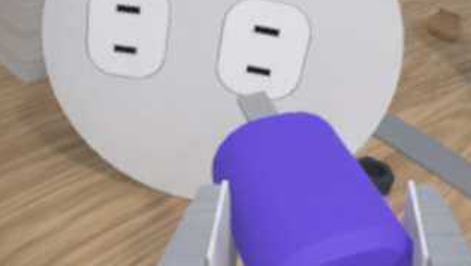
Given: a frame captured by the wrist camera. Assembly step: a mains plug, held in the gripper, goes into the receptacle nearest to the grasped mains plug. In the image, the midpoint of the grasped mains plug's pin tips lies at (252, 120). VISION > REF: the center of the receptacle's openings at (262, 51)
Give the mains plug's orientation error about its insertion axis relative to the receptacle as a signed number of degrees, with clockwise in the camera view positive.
-13°
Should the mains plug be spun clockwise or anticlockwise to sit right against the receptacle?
clockwise
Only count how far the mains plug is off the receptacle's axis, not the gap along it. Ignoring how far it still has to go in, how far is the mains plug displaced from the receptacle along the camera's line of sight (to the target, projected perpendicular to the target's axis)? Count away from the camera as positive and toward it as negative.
+1 mm
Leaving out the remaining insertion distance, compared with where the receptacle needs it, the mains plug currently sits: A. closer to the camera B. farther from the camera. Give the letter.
B
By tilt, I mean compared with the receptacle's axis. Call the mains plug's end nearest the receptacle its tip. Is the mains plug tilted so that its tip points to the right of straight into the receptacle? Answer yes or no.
no
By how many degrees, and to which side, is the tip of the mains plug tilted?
21° to the left
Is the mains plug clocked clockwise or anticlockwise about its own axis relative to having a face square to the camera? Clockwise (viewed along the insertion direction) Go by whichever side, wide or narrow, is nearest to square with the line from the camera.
Clockwise
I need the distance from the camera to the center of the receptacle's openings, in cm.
15.6 cm
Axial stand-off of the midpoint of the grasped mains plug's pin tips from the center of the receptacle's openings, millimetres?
39 mm
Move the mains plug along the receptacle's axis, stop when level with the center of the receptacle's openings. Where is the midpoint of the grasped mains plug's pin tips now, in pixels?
(265, 54)
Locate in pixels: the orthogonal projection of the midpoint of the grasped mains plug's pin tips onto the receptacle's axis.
(248, 115)
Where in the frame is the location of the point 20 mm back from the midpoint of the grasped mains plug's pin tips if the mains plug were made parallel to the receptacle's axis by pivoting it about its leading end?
(242, 170)
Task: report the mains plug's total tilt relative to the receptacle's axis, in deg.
21°
